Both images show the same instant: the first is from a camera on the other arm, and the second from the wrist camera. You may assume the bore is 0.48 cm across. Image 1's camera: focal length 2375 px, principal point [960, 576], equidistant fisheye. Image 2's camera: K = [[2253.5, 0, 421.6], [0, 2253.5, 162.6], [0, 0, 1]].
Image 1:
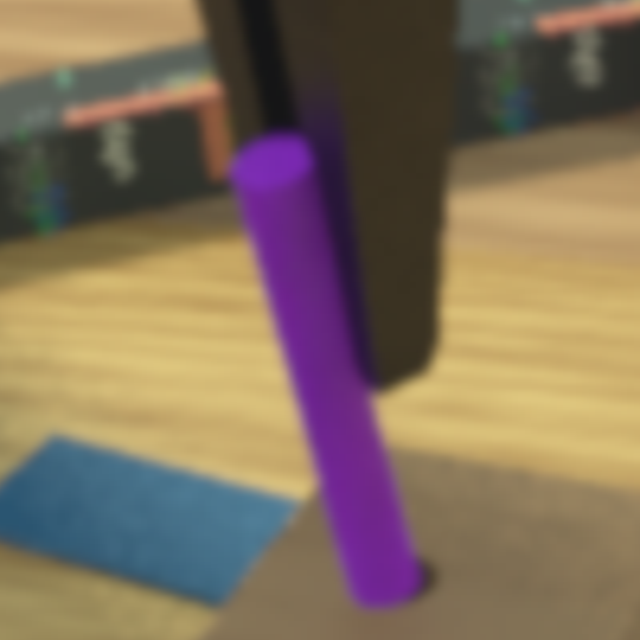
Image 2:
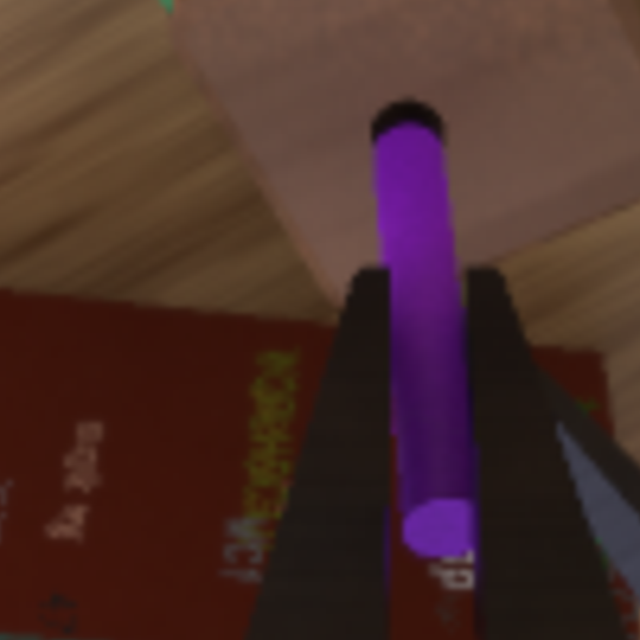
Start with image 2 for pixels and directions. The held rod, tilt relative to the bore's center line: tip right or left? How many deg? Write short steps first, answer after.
Tip at [408, 153]
30 mm back along its center line: [442, 495]
If it were straight, that would be at [409, 435]
The difference has a component of 33.2 px right
At about 18.92 px/mm, that's 33.2 / 18.92 = 1.8 mm
Its rear end leans asin(1.8 / 30) = 3° that way, so its tip points left
So: left, 3 degrees
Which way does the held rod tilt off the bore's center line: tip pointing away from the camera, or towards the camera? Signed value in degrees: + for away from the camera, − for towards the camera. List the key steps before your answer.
If it were straight, the held rod would be seen about 29° from end-on
It's seen about 38° from end-on
Its rear end leans 38 - 29 = 9° away from the camera, so its tip points towards the camera
So: -9
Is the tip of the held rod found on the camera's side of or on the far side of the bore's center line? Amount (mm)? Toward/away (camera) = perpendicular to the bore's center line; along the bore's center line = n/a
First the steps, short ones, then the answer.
Image 2: tip at [408, 153], bore at [408, 133]
Image 1: tip at [384, 582], bore at [400, 579]
Let g be the gap along the axis, d the offset away from image 2's camera, and s the offset to the right in image 2
s ≈ 0.0 mm
In image 2 it looks 1.3 mm out along the axis: 0.48 g + 0.88 d = 1.3
In image 1 it looks 0.0 mm out along the axis: 0.79 g - 0.33 d - 0.51 s = 0.0
Solving: g = 0.5 mm, d = 1.2 mm
So: far side, 1.2 mm
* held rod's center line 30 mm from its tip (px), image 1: [281, 198]
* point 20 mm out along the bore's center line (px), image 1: [362, 307]
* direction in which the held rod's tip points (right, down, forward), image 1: [0.02, 0.68, 0.73]
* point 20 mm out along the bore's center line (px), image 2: [408, 306]
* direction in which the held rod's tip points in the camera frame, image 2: [-0.07, -0.61, 0.79]
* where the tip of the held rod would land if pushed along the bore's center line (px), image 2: [408, 150]
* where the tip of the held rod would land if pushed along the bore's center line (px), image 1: [385, 588]
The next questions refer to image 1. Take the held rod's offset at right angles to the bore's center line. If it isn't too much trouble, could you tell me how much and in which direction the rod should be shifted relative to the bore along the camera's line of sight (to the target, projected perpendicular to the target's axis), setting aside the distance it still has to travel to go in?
0.7 mm away from the camera
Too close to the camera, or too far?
Too close.
